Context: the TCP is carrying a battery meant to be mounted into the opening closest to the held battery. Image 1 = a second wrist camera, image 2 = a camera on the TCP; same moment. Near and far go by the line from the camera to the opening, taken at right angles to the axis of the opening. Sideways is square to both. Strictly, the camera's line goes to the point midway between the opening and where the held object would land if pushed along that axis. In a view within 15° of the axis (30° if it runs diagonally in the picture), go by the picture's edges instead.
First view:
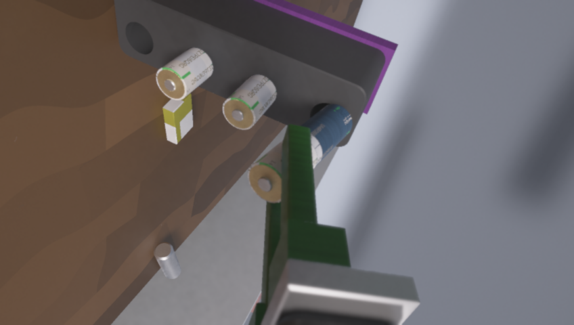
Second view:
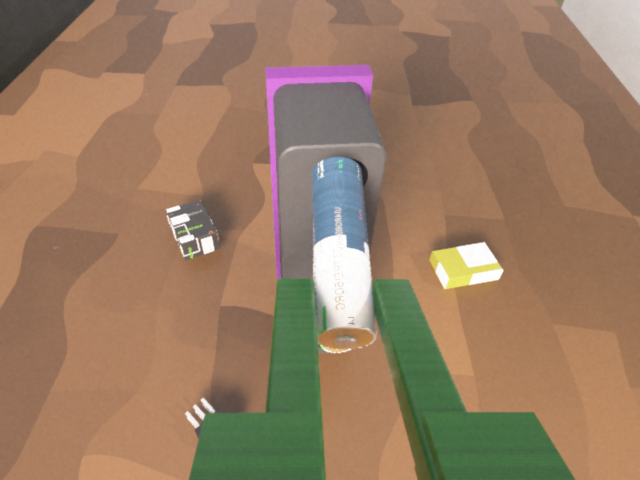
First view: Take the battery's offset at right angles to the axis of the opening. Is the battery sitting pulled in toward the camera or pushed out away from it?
Pulled in toward the camera, 4 mm.
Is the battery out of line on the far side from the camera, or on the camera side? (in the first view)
On the camera side, 4 mm.
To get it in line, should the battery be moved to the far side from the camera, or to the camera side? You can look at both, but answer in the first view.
To the far side from the camera, 4 mm.
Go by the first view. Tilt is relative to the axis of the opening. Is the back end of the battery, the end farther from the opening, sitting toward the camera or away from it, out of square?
Toward the camera
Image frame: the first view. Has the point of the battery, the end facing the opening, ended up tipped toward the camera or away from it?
Away from it
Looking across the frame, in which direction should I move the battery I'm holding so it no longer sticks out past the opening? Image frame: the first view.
To the left.
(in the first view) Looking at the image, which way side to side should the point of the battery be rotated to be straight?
Left
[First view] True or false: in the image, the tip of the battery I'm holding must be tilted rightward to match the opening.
False
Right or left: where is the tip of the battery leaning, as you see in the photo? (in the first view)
right
